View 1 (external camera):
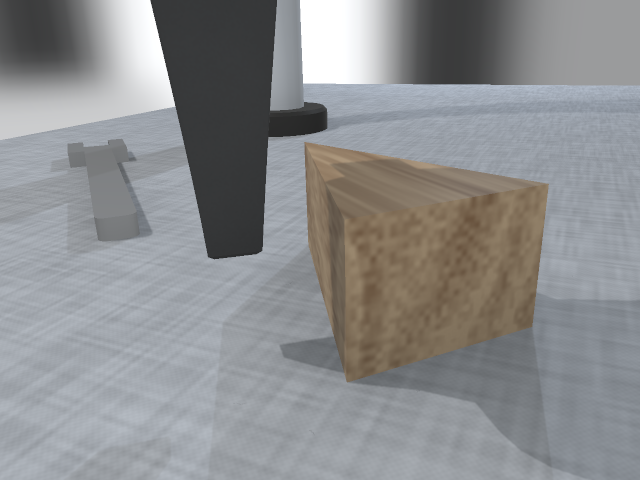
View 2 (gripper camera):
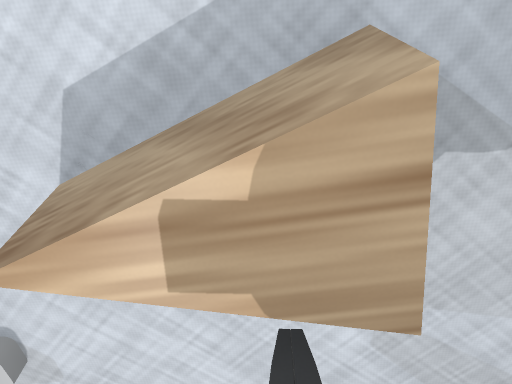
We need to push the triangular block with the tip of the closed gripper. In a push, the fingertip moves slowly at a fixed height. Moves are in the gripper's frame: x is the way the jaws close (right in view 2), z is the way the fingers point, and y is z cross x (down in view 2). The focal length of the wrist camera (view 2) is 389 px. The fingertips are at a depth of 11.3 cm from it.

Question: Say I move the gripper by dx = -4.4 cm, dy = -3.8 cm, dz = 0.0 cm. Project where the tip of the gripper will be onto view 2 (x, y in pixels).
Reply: [116, 232]

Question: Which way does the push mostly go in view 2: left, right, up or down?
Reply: left

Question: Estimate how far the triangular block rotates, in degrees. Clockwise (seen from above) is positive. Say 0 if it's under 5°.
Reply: 18

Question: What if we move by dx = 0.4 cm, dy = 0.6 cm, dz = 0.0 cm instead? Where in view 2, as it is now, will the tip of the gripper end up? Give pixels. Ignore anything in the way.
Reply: [299, 356]

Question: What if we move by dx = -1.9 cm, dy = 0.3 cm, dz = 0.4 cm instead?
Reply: [224, 338]
